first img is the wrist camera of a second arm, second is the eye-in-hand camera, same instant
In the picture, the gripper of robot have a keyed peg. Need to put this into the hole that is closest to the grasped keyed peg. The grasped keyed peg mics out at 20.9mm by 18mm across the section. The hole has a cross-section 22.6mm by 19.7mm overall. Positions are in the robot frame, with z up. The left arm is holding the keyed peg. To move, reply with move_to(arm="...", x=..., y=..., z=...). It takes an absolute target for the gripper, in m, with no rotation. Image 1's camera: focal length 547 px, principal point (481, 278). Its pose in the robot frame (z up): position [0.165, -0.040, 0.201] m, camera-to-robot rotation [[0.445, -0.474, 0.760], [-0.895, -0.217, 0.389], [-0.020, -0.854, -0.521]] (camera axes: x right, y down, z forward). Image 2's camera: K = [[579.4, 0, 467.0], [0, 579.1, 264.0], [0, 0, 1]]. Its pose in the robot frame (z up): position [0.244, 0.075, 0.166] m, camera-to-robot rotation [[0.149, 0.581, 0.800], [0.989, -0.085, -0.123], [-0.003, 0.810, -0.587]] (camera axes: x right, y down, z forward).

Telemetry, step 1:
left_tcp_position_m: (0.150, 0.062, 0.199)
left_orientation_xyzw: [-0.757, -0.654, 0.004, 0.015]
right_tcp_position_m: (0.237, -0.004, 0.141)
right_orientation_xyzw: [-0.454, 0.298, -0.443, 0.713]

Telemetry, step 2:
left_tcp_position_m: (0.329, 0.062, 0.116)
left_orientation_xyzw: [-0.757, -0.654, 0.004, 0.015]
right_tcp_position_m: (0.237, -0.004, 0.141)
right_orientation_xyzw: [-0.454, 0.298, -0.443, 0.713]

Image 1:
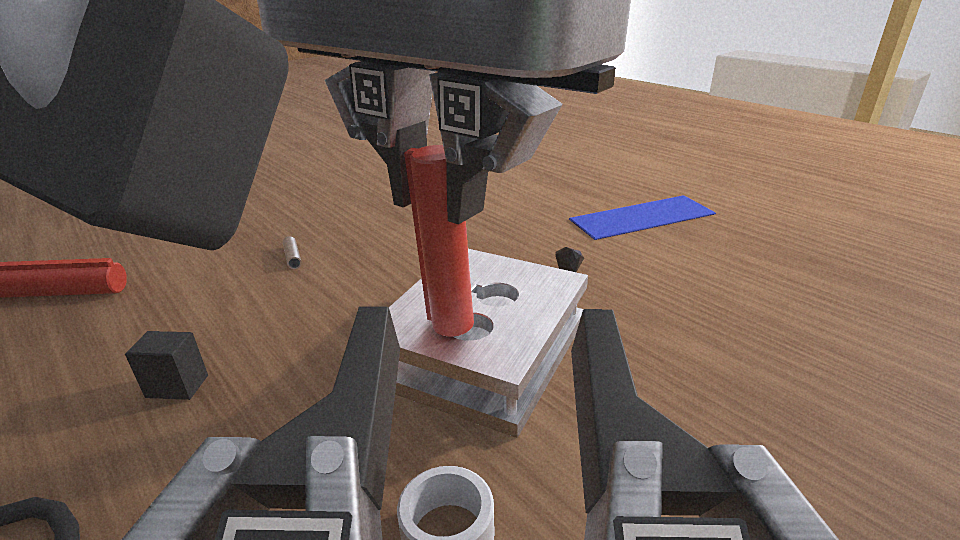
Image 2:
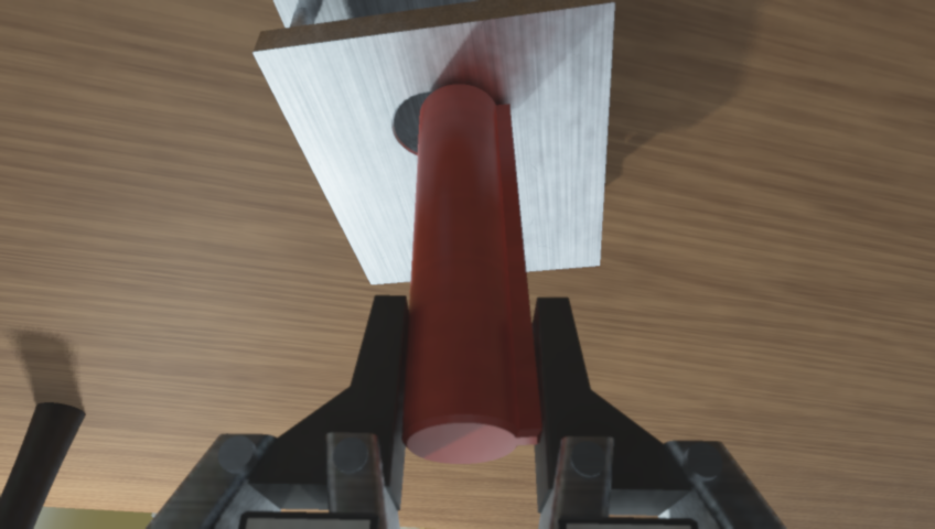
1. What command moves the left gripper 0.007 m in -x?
move_to(arm="left", x=0.322, y=0.062, z=0.116)
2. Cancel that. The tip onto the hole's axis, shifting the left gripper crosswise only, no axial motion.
move_to(arm="left", x=0.332, y=0.056, z=0.116)
